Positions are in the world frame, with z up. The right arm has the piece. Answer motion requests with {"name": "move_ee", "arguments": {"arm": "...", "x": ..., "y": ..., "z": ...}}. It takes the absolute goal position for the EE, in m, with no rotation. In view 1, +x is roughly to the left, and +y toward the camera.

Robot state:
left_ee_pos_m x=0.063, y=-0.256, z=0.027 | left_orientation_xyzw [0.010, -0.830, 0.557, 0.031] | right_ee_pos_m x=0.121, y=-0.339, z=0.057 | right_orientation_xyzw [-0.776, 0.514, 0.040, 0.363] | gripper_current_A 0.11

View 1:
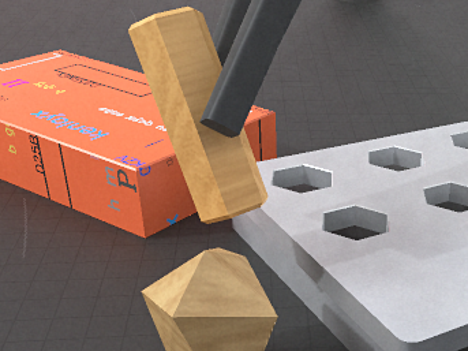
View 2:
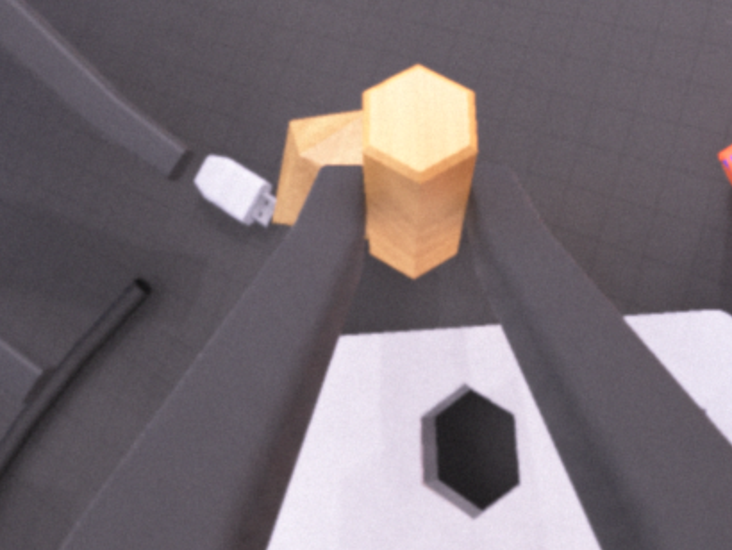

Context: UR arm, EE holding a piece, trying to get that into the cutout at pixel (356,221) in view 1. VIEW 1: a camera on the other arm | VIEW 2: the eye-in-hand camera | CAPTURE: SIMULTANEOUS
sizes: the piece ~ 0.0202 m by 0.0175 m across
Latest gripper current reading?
0.11 A
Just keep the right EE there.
{"name": "move_ee", "arguments": {"arm": "right", "x": 0.121, "y": -0.339, "z": 0.057}}
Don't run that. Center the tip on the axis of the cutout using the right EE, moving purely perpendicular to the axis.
{"name": "move_ee", "arguments": {"arm": "right", "x": 0.089, "y": -0.364, "z": 0.057}}
